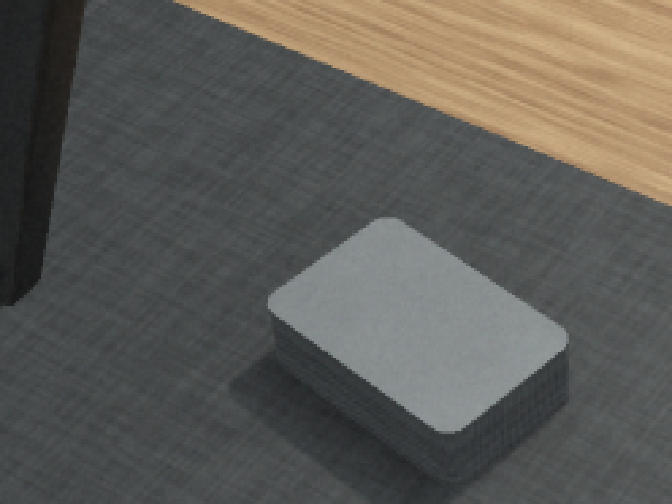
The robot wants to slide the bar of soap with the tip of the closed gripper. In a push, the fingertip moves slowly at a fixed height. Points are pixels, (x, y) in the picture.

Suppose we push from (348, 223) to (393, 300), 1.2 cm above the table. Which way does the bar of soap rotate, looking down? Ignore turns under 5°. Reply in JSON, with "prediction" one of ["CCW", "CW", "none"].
{"prediction": "none"}
